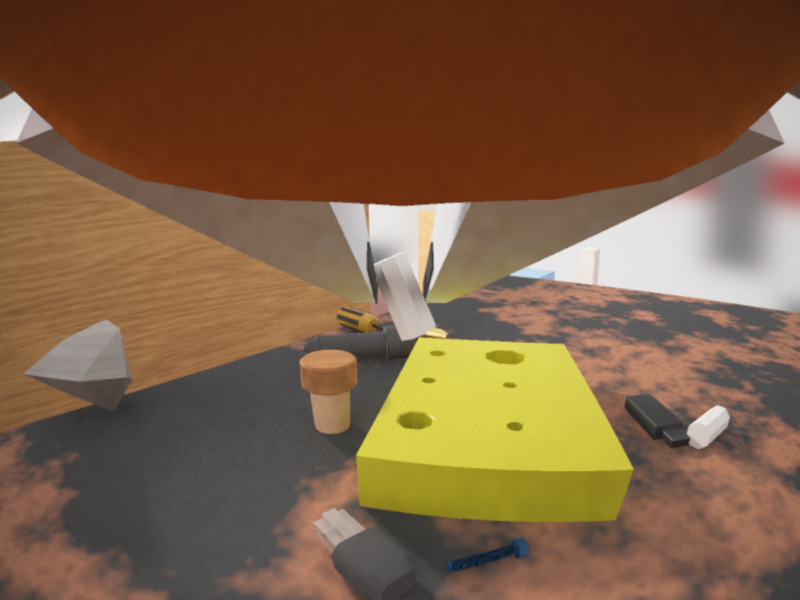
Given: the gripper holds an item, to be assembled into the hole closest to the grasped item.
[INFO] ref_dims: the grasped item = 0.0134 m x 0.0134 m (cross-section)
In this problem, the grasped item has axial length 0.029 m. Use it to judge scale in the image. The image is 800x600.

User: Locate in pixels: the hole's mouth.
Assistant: (415, 419)
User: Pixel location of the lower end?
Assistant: (418, 331)
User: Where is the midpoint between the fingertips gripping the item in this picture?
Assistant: (400, 293)
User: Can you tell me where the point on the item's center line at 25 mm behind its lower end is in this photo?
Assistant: (391, 269)
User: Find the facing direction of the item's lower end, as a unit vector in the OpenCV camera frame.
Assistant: [0.39, 0.91, 0.12]
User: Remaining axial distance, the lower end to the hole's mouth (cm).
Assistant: 3.66 cm
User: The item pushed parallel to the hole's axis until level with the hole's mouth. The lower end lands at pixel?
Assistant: (417, 418)
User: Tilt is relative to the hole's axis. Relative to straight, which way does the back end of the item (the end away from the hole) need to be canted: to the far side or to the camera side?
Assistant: Camera side
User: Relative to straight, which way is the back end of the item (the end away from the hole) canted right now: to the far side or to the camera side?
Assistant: Far side
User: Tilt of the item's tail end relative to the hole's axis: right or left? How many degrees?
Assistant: left, 23.1°
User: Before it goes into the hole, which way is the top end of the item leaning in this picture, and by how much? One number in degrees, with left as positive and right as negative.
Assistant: 23.1°
